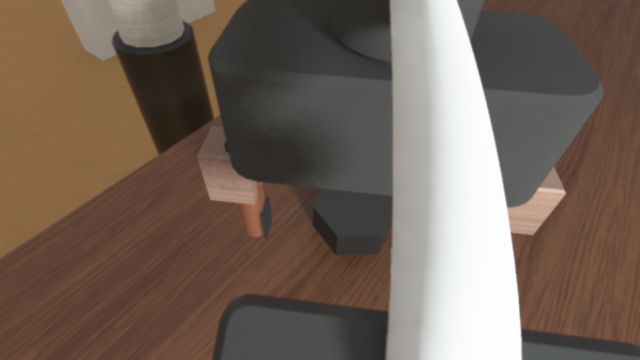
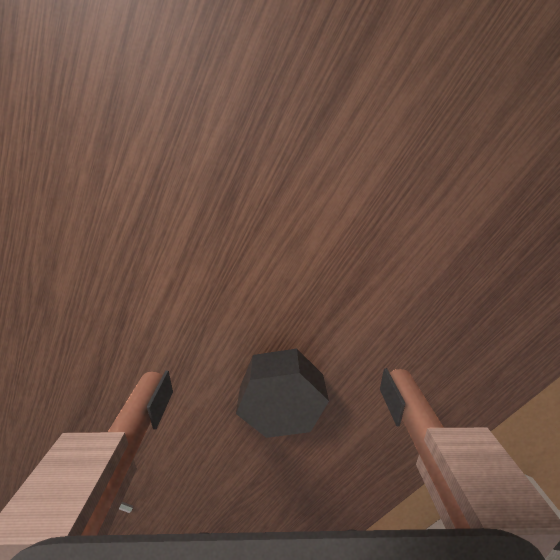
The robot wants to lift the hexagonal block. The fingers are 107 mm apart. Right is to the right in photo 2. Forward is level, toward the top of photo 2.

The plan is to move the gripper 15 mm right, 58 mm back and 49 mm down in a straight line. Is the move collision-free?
No.
